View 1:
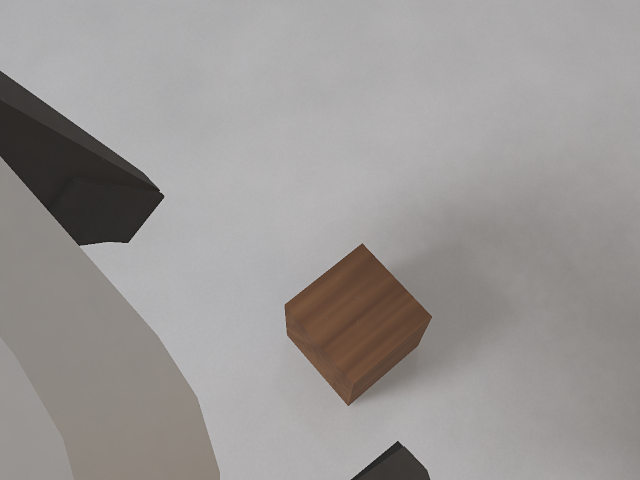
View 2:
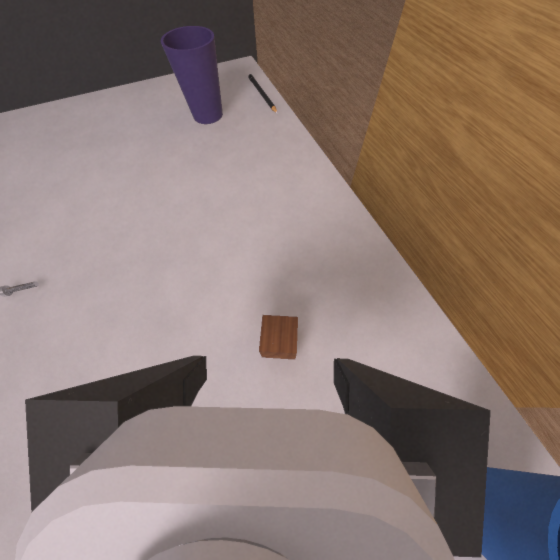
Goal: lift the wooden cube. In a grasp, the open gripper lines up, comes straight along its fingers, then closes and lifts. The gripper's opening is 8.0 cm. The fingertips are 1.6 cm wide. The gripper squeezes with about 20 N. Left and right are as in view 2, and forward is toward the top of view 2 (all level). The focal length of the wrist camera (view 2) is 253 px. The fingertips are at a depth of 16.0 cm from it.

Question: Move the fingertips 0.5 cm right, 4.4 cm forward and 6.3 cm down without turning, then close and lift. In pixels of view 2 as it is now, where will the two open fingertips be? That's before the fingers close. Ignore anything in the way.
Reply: (236, 327) and (322, 329)

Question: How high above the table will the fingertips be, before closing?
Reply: 0.9 cm

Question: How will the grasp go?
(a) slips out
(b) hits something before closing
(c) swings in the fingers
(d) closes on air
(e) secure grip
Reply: e
